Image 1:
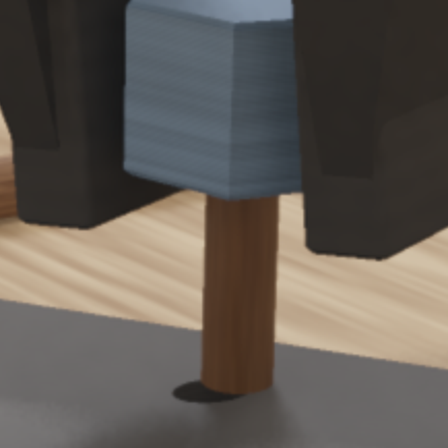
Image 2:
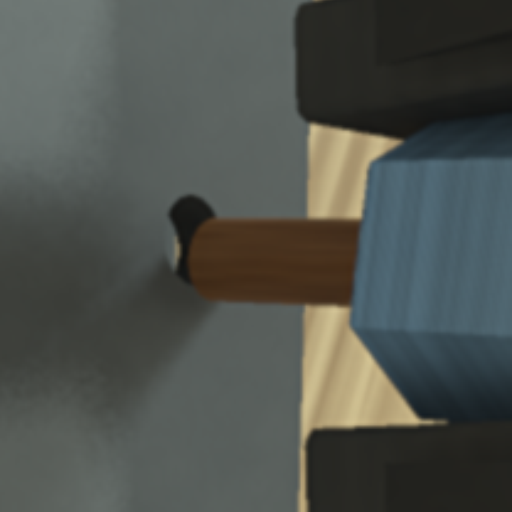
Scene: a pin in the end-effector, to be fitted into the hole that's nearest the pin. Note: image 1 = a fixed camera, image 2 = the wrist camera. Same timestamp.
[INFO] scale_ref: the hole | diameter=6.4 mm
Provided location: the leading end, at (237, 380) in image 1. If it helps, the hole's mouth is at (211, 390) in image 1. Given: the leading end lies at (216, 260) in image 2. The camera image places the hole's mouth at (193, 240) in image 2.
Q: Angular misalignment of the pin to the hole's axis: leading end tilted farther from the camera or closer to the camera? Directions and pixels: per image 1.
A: Farther

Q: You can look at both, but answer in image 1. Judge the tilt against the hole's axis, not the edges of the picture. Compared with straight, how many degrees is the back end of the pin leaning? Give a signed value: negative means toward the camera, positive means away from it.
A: -4°

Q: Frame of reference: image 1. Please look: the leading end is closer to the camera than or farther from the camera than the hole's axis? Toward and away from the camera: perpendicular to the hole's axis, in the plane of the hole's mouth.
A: Farther

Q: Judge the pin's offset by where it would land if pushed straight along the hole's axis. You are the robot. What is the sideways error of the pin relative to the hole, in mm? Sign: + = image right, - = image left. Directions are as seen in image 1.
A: +2.1 mm

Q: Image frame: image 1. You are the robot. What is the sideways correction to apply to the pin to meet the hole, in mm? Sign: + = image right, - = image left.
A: -2.1 mm

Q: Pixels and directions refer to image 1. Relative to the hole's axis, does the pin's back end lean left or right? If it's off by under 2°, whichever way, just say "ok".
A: Right

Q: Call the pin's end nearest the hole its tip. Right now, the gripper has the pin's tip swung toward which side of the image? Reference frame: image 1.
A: Left

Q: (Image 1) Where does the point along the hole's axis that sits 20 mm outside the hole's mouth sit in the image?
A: (195, 148)

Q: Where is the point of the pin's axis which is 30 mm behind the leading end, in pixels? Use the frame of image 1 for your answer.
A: (248, 17)

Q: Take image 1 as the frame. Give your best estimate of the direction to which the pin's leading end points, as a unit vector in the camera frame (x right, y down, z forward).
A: [-0.07, 0.93, 0.37]

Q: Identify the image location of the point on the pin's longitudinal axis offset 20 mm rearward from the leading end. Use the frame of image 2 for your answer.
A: (454, 265)

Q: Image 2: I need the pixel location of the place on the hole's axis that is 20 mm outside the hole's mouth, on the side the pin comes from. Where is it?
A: (436, 207)

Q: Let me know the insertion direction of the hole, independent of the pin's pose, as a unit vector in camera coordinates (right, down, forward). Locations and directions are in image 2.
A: [-0.73, -0.02, 0.69]

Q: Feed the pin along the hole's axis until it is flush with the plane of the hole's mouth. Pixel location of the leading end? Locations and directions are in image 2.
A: (210, 260)

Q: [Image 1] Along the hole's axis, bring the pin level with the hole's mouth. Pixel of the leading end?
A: (237, 385)

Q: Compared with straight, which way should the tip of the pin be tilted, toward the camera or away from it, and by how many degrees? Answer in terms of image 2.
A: Toward the camera, 2°

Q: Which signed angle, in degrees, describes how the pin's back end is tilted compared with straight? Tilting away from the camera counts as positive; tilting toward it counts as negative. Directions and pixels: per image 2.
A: -2°
